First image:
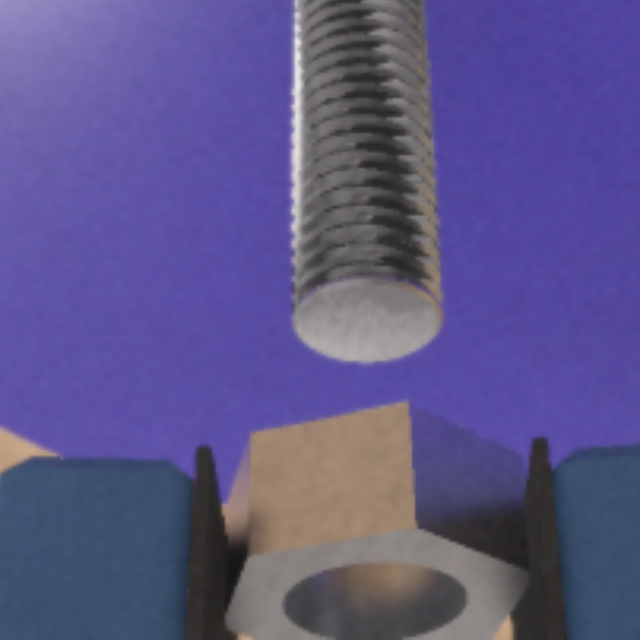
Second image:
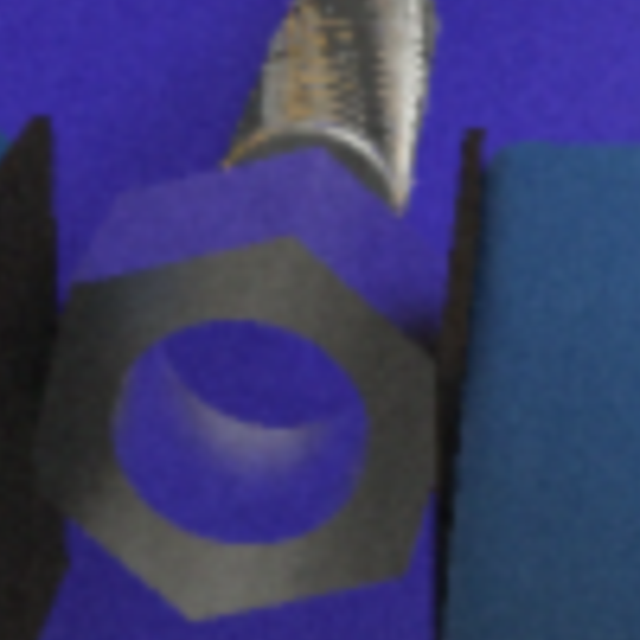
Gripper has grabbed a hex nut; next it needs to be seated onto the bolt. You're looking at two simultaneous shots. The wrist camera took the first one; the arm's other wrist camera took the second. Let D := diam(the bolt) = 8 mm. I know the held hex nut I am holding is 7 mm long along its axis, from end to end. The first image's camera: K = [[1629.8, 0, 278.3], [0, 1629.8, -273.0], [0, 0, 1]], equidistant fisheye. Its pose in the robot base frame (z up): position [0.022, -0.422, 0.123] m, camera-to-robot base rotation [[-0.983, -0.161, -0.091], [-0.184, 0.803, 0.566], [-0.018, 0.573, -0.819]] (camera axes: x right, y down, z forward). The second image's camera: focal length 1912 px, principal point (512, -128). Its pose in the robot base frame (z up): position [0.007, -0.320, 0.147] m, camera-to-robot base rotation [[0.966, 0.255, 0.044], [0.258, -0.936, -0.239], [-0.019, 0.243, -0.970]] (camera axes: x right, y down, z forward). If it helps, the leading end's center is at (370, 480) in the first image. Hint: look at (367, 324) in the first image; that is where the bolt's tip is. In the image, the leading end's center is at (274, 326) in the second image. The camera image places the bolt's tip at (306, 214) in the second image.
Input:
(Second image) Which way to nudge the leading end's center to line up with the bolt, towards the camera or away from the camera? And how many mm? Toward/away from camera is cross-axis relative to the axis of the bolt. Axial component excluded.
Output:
0.1 mm towards

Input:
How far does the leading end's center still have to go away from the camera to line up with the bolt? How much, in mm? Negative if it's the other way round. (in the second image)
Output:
-0.1

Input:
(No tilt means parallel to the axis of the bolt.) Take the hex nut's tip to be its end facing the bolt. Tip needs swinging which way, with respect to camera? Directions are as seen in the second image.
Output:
Away from the camera.

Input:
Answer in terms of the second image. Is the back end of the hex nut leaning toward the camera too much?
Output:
No
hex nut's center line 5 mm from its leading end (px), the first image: (374, 570)
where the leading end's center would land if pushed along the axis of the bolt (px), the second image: (306, 217)
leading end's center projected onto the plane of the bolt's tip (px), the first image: (367, 323)
